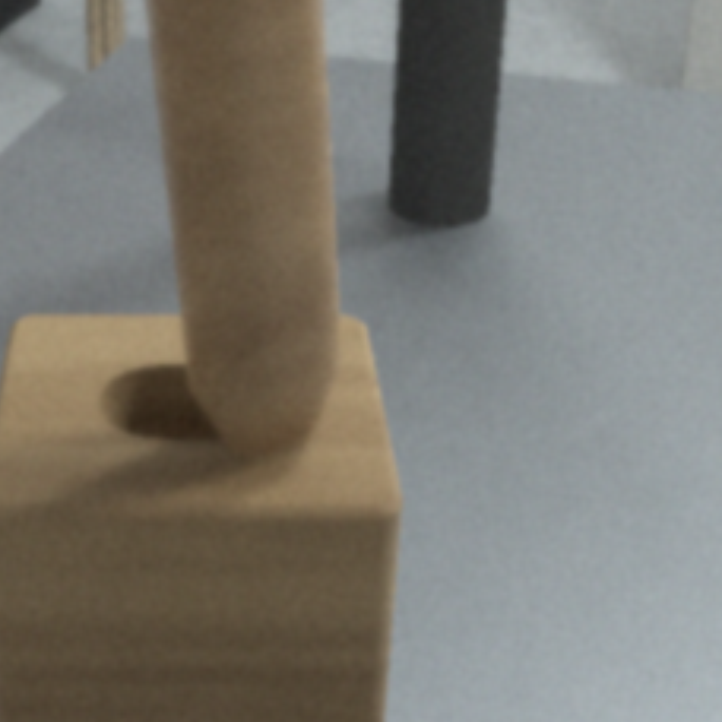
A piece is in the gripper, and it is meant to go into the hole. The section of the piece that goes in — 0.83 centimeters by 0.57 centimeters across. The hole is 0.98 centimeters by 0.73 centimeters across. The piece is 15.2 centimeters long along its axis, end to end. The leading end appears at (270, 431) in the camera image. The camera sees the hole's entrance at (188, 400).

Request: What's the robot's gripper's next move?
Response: Swing the piece's back end 5° to the right and 2° away from the viewer, pivoting on its leading end. Twist it 30° clockwise, as seen from its back end. Move the piece 4.5 mm to the left and 3.3 mm away from the viewer. Then guide it straight in.

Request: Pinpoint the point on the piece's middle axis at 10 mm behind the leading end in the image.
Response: (257, 271)

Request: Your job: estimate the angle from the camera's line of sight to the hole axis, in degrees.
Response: 56

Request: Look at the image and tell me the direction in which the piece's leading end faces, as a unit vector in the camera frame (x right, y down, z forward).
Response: [0.09, 0.88, 0.46]

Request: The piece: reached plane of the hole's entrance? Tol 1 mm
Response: Yes

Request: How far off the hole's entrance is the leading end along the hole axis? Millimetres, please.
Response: 0.4 mm

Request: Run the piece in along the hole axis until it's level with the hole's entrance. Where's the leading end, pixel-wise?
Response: (270, 437)

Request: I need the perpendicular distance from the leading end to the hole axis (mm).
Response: 5.6
